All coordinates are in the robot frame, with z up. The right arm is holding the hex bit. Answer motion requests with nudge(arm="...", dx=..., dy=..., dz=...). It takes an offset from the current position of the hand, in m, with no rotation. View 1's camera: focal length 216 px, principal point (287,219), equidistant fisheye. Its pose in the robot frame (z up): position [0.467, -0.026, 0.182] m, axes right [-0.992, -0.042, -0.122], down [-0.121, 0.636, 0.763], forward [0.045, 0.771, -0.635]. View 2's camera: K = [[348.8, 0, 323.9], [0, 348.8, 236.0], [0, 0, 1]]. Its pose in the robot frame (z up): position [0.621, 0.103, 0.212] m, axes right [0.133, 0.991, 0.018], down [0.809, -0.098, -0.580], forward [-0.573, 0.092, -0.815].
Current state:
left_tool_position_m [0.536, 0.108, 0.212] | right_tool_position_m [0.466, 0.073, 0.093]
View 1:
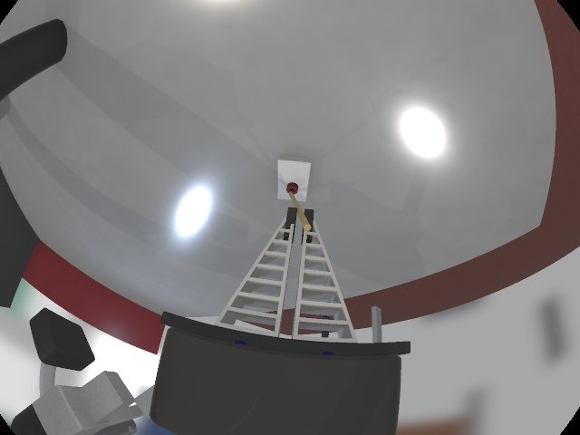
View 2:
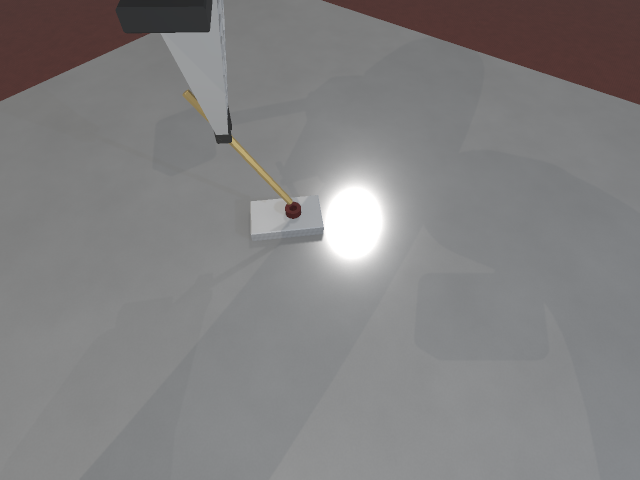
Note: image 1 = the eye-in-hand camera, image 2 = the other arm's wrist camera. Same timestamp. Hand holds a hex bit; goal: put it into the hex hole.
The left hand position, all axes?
[0.536, 0.108, 0.212]

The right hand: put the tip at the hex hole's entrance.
nudge(arm="right", dx=-0.001, dy=0.001, dz=-0.006)

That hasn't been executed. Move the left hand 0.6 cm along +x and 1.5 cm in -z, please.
nudge(arm="left", dx=0.006, dy=0.000, dz=-0.015)
